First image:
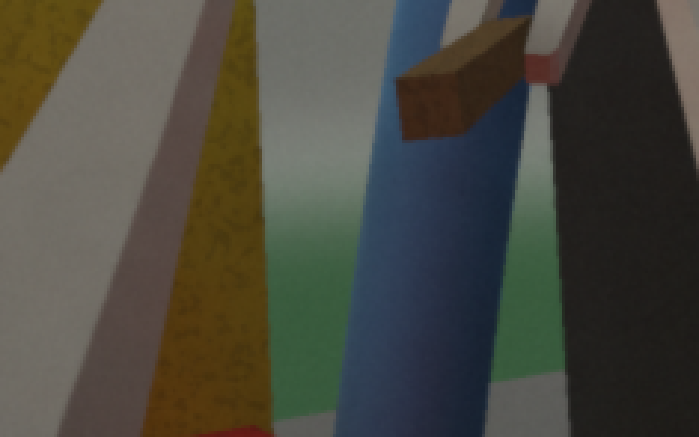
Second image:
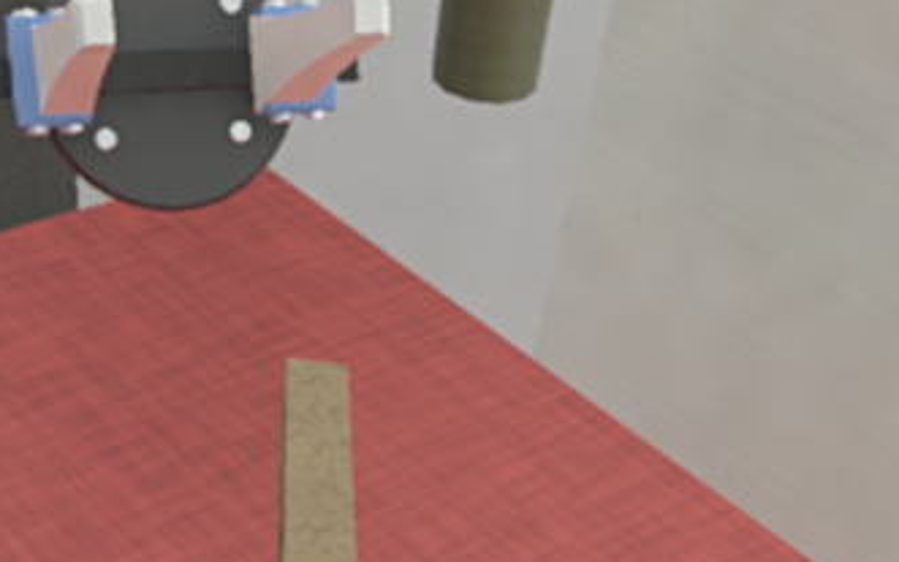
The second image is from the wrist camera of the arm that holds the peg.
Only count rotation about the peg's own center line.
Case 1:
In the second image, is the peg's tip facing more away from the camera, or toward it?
Away

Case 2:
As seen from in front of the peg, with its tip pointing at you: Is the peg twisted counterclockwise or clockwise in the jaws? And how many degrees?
8° counterclockwise

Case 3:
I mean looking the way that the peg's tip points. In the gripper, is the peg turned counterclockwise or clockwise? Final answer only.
Clockwise

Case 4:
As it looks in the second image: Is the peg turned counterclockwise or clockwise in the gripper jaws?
Clockwise

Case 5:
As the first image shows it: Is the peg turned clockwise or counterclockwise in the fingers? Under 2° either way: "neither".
Counterclockwise
